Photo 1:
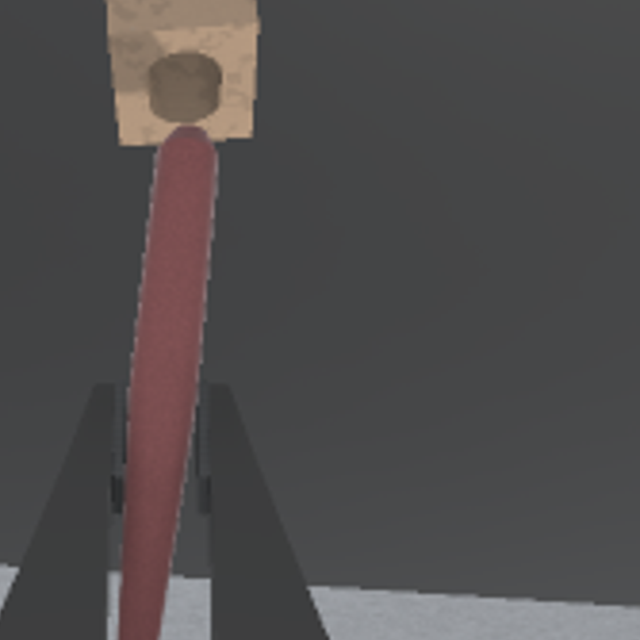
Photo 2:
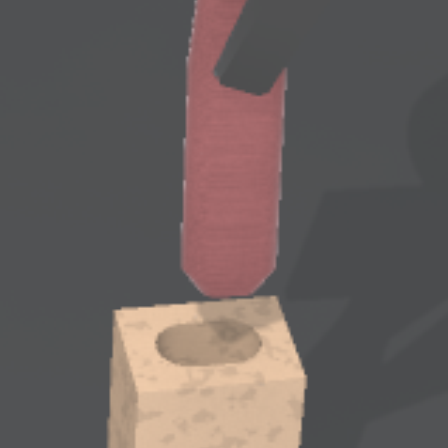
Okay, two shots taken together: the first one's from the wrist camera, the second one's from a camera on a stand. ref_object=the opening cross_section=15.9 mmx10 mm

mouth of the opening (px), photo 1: [184, 89]
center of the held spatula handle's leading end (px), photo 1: [189, 143]
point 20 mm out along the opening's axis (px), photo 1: [194, 216]
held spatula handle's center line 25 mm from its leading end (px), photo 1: [172, 313]
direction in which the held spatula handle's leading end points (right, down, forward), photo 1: [0.10, -0.92, 0.38]
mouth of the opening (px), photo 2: [208, 343]
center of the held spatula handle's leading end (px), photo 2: [227, 288]
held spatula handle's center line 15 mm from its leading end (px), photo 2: [231, 197]
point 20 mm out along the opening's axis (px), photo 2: [216, 236]
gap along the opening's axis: 1.0 cm
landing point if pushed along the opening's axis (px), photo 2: [223, 342]
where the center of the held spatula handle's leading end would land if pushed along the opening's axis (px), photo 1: [184, 78]

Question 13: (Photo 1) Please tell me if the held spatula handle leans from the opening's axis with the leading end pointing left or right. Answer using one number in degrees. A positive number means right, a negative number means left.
9

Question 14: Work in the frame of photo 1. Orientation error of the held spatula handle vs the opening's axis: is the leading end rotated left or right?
right

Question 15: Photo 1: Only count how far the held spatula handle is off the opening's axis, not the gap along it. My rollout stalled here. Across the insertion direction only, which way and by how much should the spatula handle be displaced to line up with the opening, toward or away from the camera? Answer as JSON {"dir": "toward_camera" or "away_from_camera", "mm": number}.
{"dir": "away_from_camera", "mm": 2}
